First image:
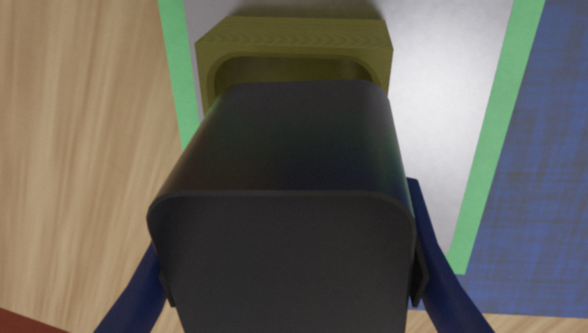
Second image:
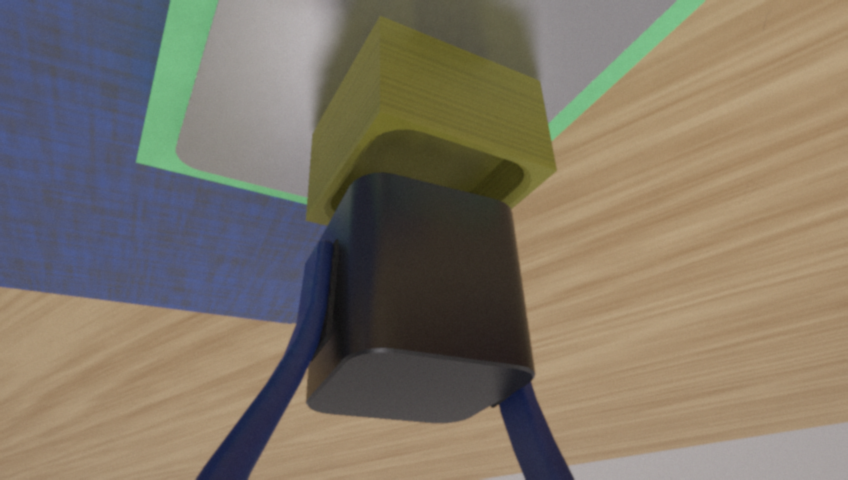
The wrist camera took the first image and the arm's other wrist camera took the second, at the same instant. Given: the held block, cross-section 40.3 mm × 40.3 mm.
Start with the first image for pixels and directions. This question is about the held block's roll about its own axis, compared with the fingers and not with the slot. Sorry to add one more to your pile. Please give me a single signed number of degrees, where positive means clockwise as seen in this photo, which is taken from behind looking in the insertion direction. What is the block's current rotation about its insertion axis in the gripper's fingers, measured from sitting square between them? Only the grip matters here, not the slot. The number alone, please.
-4
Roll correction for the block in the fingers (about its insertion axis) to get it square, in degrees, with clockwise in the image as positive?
4°
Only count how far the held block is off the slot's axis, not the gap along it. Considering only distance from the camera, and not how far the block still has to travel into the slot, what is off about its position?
It is too close to the camera
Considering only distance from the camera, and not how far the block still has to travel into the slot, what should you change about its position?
Move it farther from the camera
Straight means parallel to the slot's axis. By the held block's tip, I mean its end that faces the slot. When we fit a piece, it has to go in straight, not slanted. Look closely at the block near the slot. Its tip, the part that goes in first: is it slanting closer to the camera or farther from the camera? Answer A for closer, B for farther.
A
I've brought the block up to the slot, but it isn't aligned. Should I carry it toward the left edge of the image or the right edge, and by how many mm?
The left edge, 4.3 mm
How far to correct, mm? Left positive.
4.3 mm
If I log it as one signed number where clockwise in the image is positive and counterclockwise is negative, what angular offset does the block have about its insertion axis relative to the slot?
-4°
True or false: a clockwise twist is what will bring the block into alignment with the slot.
True
